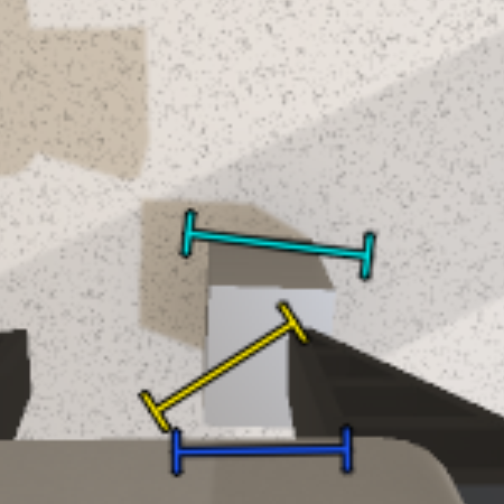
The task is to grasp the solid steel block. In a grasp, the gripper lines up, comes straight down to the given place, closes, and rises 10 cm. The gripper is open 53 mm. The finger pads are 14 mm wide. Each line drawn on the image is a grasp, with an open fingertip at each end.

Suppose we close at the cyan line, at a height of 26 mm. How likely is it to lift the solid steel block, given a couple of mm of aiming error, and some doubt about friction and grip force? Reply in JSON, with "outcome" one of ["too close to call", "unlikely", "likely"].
{"outcome": "likely"}
